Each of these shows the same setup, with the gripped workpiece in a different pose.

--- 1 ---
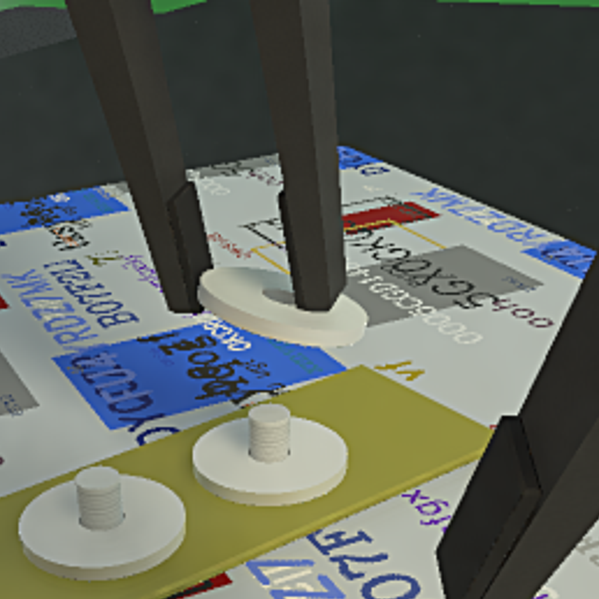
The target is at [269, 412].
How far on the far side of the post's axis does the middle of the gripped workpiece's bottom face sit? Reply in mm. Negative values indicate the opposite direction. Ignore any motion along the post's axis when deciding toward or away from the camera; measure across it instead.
-2.7
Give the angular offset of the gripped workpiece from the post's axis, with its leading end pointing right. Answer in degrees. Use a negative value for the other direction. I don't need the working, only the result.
-15

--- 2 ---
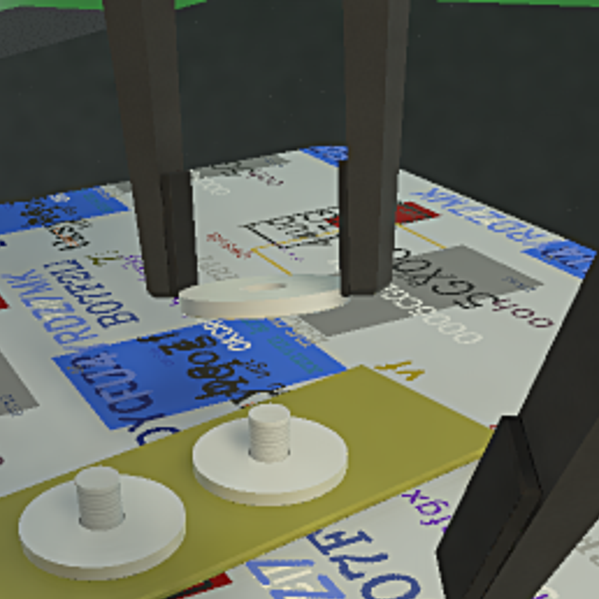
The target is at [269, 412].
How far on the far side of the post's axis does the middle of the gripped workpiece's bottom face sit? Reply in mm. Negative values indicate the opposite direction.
-1.6
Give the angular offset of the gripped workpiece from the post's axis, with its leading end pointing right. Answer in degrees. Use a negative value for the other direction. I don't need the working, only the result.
2

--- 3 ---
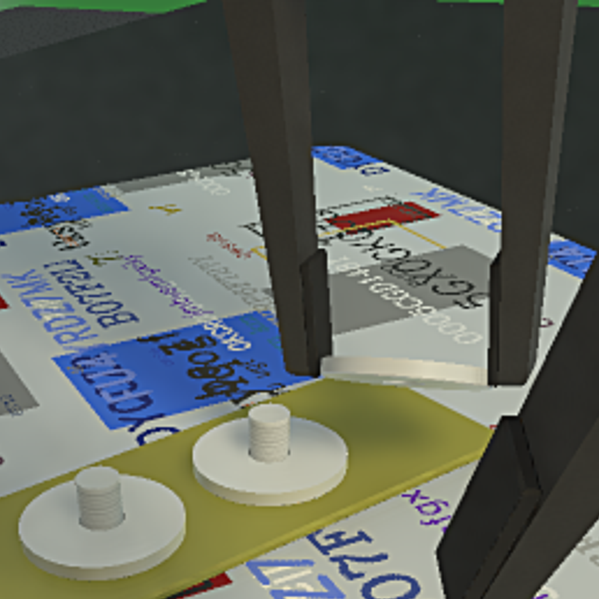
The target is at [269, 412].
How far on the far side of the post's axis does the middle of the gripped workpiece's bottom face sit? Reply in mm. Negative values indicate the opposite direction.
-5.0
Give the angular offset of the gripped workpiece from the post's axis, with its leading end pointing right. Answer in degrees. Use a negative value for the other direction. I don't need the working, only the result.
-4

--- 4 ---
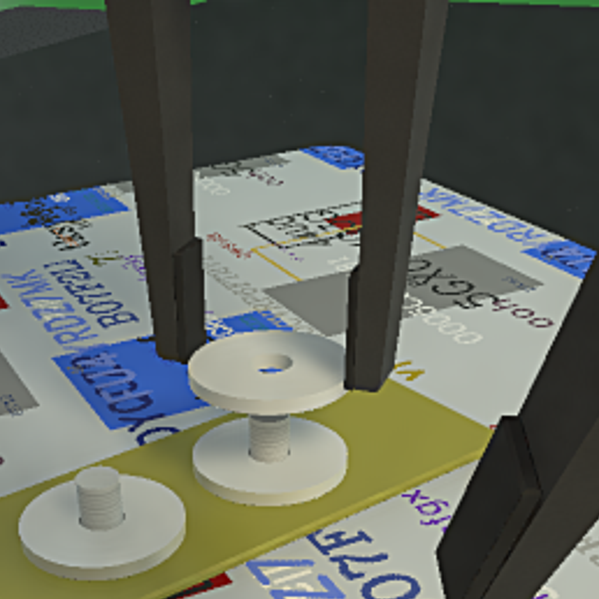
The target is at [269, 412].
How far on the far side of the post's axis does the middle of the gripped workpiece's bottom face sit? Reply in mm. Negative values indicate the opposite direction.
-2.9
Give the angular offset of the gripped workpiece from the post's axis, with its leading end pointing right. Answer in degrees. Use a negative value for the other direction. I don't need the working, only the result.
0

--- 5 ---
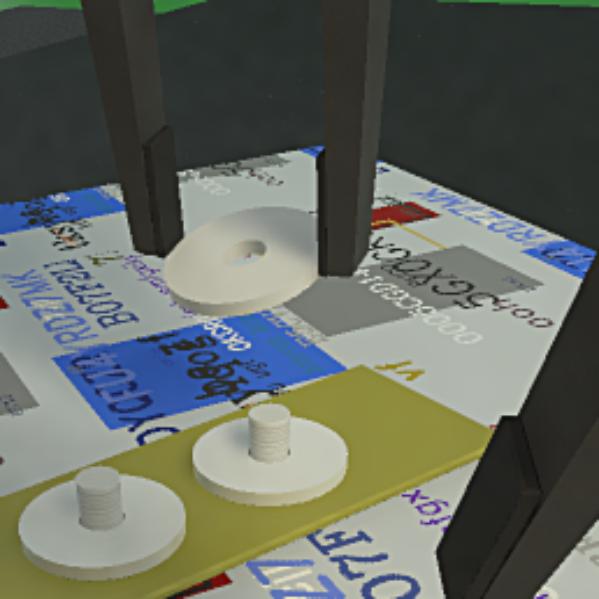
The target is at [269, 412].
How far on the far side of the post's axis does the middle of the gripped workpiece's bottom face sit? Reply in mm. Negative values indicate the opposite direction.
11.2
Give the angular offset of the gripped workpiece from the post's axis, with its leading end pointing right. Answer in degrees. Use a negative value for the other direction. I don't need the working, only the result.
11

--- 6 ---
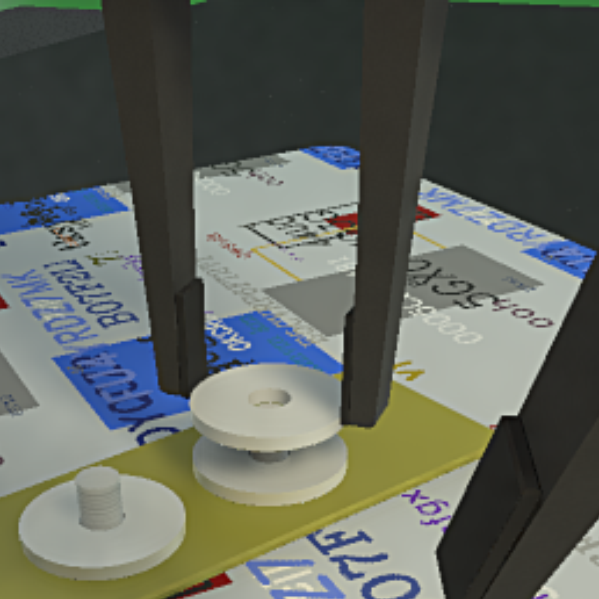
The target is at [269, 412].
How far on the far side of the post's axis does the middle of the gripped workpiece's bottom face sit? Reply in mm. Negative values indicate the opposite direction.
0.0
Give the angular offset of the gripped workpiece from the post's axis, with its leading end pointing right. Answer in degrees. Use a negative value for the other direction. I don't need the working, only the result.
0
